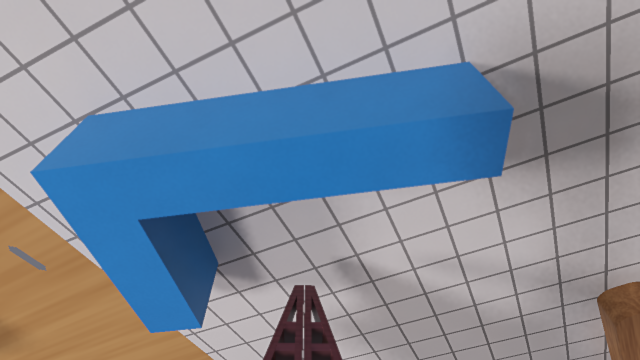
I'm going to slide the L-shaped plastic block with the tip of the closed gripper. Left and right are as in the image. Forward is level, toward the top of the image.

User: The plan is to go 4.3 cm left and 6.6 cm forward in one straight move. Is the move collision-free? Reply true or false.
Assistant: false
